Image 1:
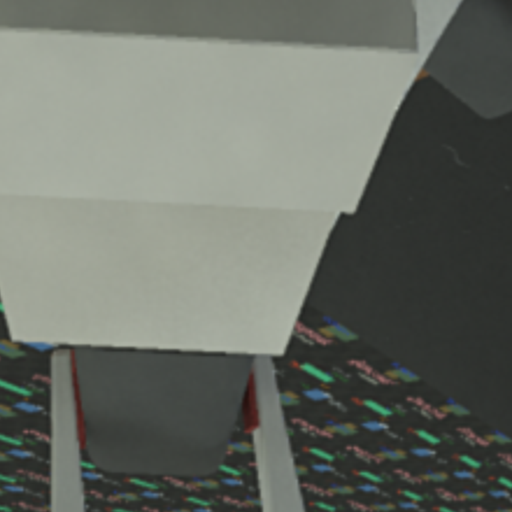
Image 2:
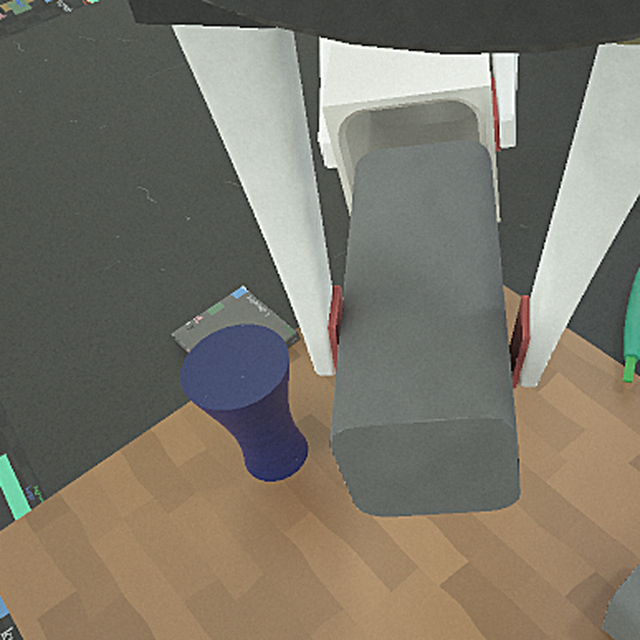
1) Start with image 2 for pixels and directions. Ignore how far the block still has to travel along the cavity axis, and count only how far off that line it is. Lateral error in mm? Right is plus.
3.2 mm
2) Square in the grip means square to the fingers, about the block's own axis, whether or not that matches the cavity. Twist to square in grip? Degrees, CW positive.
+9°
